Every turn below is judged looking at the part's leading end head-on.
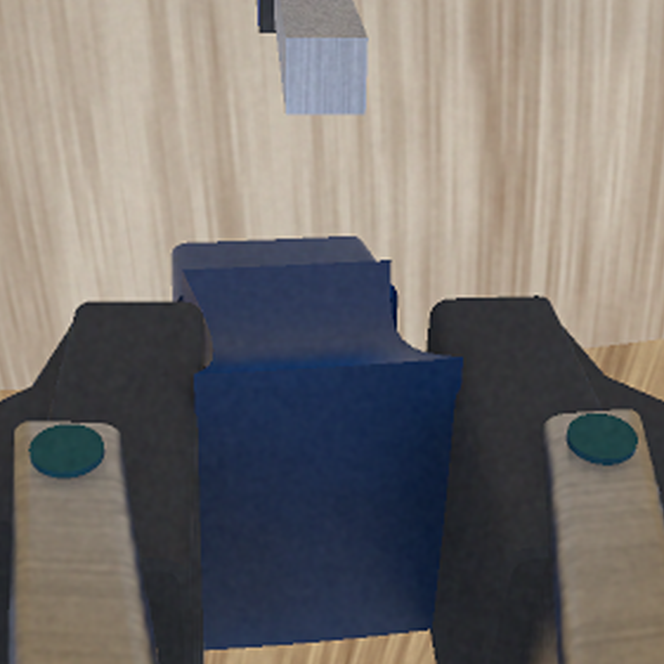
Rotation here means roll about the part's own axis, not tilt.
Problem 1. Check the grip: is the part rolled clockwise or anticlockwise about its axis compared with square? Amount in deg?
Clockwise, 0.5°
